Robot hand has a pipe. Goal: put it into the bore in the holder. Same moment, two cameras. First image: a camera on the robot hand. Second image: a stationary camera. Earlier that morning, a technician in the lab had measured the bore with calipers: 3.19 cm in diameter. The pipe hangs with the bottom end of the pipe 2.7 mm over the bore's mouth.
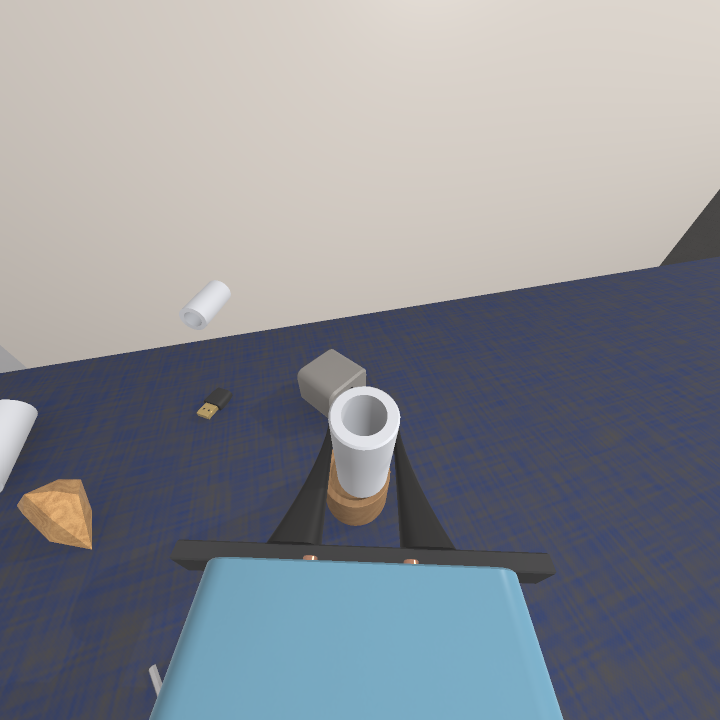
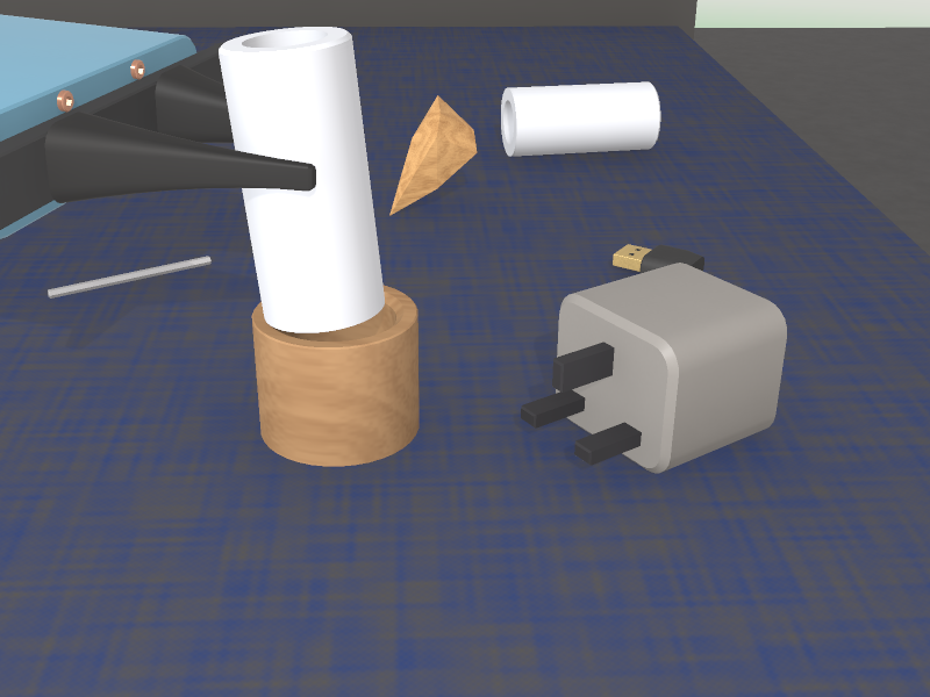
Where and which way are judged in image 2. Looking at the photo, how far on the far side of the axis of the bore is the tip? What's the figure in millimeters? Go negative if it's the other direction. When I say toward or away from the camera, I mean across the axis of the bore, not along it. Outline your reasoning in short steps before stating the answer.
Image 2: tip at (324, 307), bore at (335, 311)
Image 1: tip at (362, 470), bore at (355, 470)
Let g be the gap along the axis, d the offset away from image 2's camera, and s the offset to the right in image 2
s ≈ -2.7 mm
In image 2 it looks 1.1 mm out along the axis: 0.91 g + 0.41 d = 1.1
In image 1 it looks 4.0 mm across the axis (right is positive): -0.94 d - 0.33 s = 4.0
Solving: g = 2.7 mm, d = -3.3 mm
Final answer: -3.3
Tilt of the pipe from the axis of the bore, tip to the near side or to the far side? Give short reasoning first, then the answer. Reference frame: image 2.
If it were straight, the pipe would be seen about 66° from end-on
It's seen about 68° from end-on
Its upper end leans 68 - 66 = 2° to the far side, so its tip points to the near side
Final answer: near side
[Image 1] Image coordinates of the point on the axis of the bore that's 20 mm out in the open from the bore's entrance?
(355, 454)
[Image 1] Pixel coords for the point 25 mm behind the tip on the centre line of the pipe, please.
(362, 454)
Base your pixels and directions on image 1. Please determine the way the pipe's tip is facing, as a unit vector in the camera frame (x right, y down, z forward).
[-0.01, 0.66, 0.75]
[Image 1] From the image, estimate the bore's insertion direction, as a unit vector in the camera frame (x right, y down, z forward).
[-0.01, 0.73, 0.69]
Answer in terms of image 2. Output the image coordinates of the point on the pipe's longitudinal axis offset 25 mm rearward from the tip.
(311, 215)
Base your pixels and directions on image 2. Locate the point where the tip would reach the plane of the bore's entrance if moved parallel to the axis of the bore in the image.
(325, 317)
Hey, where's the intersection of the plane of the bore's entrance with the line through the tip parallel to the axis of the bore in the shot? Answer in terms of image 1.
(362, 472)
